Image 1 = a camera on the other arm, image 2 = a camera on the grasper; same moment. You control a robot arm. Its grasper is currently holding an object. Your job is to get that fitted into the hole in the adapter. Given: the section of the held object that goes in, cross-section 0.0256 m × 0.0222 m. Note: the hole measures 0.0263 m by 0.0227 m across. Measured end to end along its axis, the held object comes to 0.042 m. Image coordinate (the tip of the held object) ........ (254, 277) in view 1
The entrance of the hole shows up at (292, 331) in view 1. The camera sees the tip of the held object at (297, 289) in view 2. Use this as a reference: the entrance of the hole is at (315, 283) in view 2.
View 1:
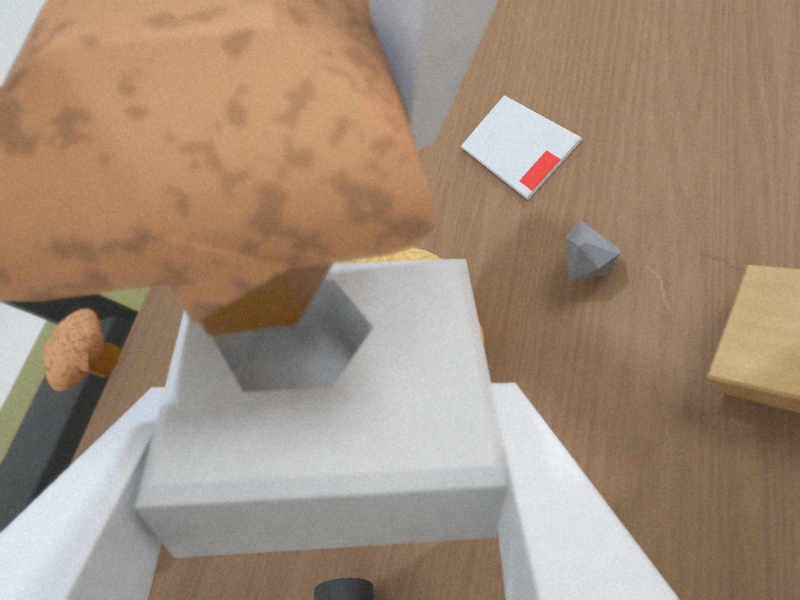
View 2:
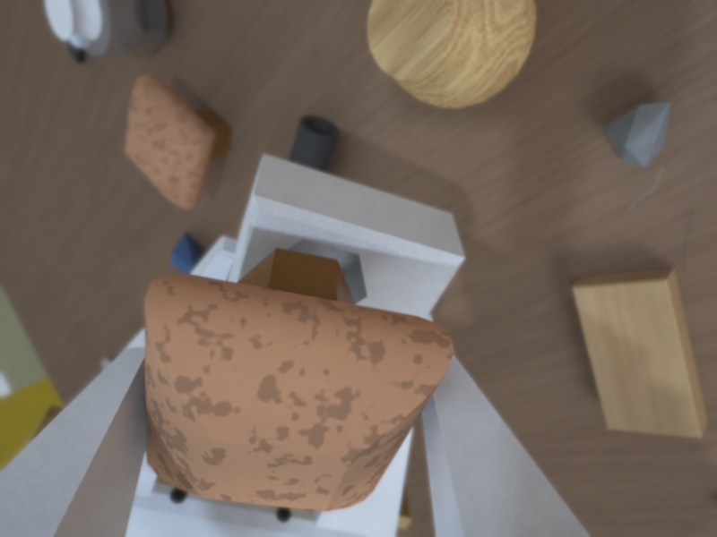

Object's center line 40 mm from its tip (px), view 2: (276, 465)
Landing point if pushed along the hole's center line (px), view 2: (299, 264)
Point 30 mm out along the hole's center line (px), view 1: (260, 177)
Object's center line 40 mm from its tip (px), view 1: (177, 19)
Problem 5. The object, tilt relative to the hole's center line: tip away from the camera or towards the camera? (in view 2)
Towards
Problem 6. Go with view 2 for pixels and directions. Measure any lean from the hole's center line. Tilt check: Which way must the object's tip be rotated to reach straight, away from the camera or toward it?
The tip must be rotated 2° away from the camera.
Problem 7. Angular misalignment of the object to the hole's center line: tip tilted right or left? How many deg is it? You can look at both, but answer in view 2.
Right, 1°
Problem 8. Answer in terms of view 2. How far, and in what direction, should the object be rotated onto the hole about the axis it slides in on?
6 degrees clockwise
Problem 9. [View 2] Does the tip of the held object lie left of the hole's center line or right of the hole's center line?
Left
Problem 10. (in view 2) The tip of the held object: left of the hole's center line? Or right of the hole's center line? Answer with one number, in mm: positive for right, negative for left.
-4
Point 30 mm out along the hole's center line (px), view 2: (310, 386)
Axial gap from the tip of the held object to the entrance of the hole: 8 mm
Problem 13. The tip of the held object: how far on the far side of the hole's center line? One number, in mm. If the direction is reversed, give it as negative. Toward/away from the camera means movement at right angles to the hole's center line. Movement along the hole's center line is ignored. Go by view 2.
-5
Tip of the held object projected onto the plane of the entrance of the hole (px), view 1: (263, 313)
